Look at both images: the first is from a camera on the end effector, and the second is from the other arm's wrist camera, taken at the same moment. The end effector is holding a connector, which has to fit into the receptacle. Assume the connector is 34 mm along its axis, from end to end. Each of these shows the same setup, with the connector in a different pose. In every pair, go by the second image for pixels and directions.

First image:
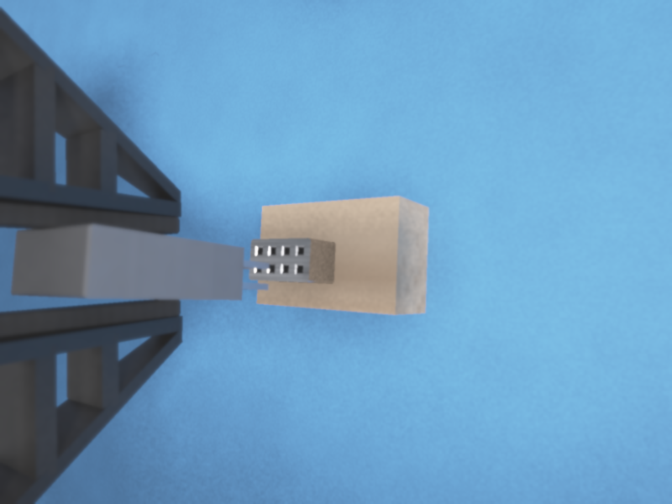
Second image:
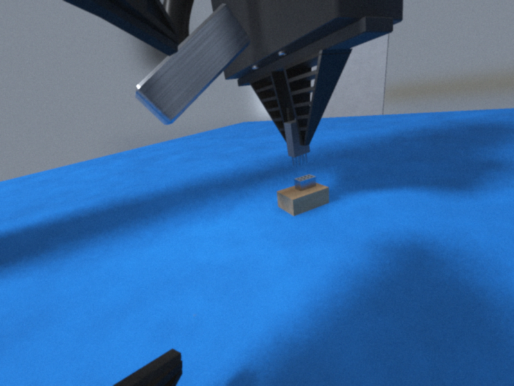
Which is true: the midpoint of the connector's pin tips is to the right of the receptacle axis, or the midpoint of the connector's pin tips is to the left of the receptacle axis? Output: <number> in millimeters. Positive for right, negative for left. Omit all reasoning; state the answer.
-3.2

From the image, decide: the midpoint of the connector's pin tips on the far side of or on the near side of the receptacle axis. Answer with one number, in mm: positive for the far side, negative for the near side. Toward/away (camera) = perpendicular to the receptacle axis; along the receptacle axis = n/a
2.2

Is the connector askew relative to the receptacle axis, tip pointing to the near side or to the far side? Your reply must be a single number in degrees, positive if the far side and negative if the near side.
3

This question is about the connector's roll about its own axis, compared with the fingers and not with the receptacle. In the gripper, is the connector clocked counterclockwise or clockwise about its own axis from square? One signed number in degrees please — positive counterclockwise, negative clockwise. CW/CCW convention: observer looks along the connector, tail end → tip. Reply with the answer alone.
0

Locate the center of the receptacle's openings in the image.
(305, 177)

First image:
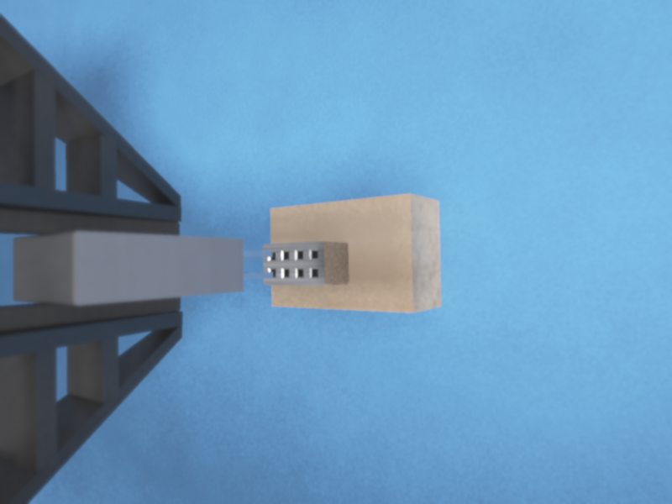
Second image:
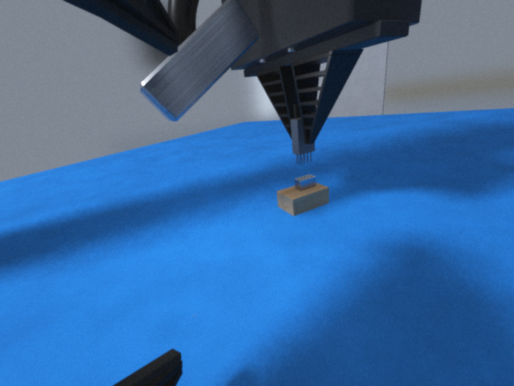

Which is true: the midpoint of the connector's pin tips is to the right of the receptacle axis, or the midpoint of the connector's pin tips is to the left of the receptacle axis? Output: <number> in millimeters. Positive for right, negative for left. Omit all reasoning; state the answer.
0.0

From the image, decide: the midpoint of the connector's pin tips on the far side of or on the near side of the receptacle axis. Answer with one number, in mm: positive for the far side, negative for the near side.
0.0

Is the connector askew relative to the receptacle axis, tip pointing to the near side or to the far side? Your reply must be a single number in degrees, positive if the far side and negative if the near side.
0

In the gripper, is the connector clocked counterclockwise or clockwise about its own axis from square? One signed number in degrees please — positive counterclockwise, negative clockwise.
0

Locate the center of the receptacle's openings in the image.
(305, 177)
